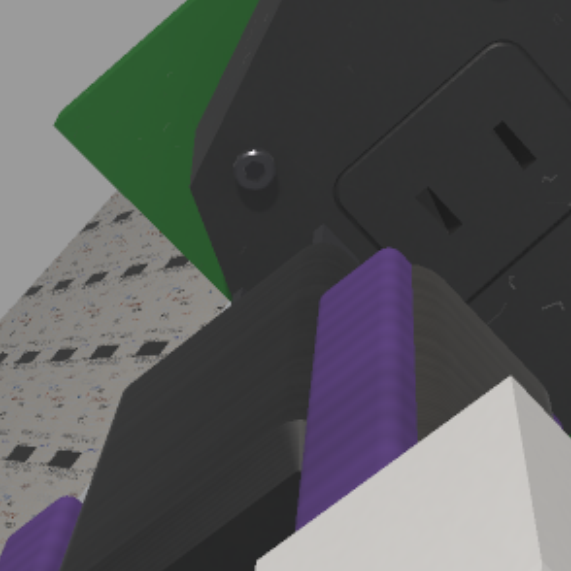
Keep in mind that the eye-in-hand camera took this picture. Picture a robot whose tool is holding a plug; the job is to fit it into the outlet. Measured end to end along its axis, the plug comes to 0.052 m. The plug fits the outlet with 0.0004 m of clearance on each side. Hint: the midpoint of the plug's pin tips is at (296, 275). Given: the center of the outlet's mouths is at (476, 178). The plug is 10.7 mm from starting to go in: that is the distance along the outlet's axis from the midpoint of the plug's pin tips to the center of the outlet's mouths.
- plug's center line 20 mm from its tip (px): (281, 374)
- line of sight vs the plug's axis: 29.7°
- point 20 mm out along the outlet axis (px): (511, 236)
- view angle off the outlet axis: 22.0°
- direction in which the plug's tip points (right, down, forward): [-0.01, -0.28, 0.96]
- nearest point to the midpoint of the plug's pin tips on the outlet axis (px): (493, 207)
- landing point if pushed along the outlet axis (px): (291, 241)
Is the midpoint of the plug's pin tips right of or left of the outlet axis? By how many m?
0.0247 m left
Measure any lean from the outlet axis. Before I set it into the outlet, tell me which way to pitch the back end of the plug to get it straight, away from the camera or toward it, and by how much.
Toward the camera by 3.4°
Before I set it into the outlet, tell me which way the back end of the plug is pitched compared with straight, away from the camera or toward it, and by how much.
Away from the camera by 3.4°
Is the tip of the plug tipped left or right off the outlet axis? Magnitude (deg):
8.9° right
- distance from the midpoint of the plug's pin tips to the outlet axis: 0.0247 m
